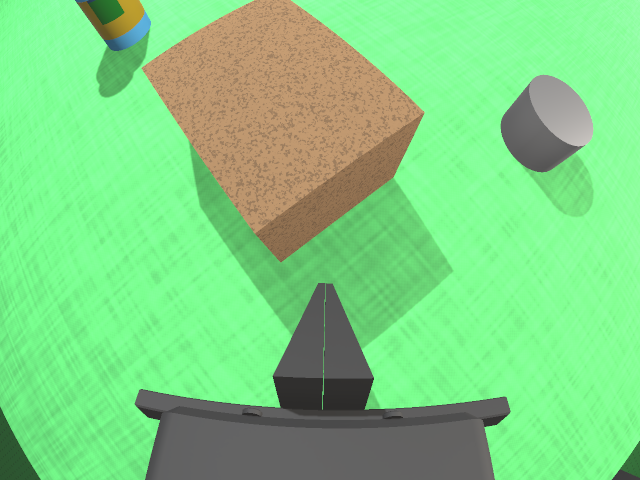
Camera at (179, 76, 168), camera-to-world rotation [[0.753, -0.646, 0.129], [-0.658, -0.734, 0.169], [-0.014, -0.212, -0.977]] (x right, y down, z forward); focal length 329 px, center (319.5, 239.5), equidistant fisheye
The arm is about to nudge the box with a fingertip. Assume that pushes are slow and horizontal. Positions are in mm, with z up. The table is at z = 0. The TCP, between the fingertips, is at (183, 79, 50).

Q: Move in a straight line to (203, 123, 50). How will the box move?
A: It slides along with almost no turn.
